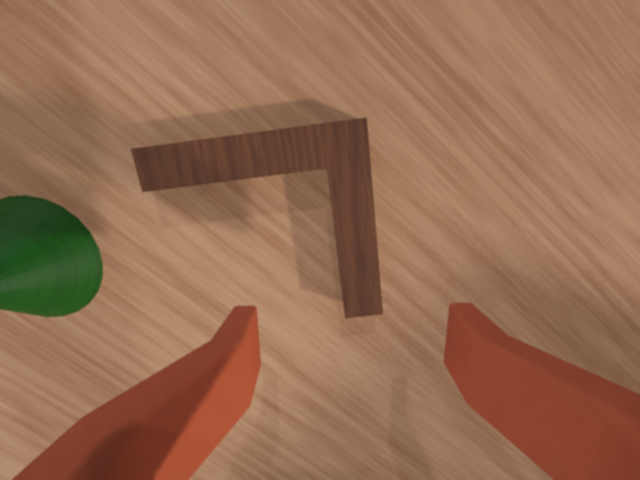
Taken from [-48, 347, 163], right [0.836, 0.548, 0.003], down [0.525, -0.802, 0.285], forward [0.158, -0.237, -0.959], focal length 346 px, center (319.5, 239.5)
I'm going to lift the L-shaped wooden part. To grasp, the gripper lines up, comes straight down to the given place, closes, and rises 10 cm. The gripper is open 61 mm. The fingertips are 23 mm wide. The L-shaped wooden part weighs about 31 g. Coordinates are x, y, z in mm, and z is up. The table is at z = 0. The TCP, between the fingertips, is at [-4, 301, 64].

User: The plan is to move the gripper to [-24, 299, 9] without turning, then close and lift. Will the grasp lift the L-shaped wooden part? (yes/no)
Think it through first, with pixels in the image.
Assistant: Open fingertips: [239, 255] and [369, 253]
Their height above the table: 9 mm
Way in: a finger hits the L-shaped wooden part at [380, 282].
Answer: no
